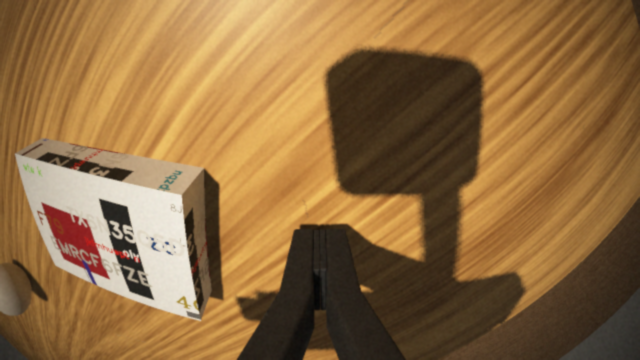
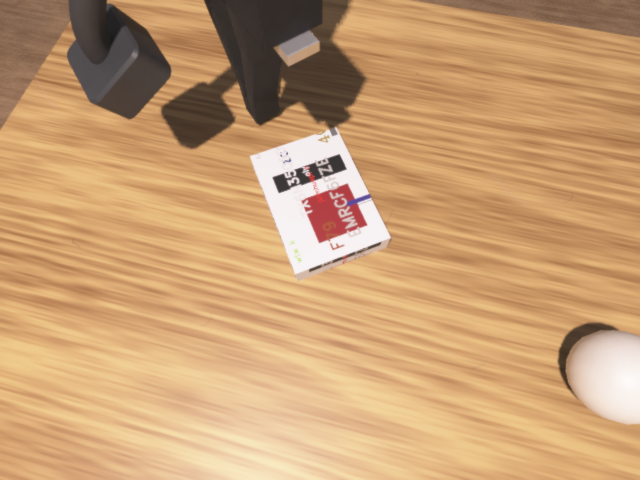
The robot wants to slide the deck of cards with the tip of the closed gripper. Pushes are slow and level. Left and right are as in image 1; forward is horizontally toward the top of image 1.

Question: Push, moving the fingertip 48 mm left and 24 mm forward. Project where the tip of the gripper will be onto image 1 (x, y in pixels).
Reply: (172, 190)

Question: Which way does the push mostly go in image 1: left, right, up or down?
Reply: left

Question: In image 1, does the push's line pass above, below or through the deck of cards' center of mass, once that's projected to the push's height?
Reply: Above it

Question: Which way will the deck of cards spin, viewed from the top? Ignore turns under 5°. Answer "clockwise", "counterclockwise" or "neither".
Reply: counterclockwise

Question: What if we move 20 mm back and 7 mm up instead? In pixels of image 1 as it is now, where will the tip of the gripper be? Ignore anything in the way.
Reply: (320, 301)

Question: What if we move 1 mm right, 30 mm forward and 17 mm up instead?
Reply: (324, 202)
